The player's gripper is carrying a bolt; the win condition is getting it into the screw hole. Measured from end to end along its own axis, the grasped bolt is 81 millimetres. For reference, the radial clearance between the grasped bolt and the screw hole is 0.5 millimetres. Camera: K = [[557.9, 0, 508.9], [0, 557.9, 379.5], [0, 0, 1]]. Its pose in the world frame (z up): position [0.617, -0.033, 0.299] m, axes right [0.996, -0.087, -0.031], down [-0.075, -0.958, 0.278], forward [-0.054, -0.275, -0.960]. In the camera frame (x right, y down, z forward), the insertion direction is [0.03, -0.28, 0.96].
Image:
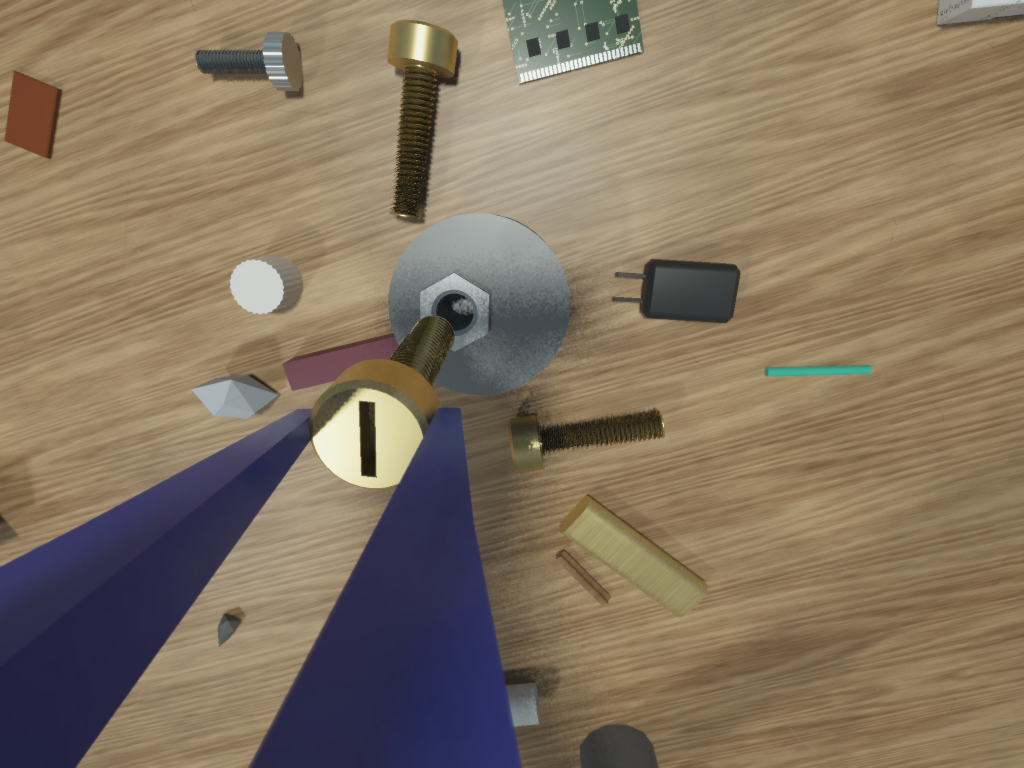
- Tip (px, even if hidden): (434, 334)
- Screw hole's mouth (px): (454, 313)
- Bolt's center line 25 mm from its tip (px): (419, 358)
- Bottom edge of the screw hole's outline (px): (454, 331)
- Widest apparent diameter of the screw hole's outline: 38 px
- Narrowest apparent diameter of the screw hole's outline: 37 px
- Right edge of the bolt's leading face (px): (453, 335)
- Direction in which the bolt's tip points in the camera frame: [0.07, -0.39, 0.92]

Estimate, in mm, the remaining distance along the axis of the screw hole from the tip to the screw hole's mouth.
Hard to tell from nearly end-on: probably 38 to 64 mm. A look from the side would help.
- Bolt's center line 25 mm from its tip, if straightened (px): (422, 350)
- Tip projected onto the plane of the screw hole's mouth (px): (450, 315)

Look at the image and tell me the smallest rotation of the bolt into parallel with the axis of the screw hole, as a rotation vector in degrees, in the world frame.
[-6, 3, 0]

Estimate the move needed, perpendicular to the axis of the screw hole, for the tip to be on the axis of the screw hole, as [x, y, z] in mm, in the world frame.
[2.1, 1.0, 0.0]

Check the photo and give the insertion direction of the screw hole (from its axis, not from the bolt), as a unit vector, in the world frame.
[0.00, 0.00, -1.00]

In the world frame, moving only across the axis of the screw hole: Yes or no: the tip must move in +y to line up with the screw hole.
Yes

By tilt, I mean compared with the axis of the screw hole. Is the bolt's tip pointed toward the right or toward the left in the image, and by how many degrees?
Toward the right, 3°

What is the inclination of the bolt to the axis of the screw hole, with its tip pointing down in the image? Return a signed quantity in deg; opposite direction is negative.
-7

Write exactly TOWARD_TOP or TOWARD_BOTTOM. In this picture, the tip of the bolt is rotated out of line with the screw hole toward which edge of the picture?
TOWARD_TOP

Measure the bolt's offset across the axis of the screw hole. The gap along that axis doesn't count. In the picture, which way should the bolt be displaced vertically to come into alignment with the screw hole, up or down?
Up

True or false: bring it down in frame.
False
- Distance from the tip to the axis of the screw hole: 2 mm
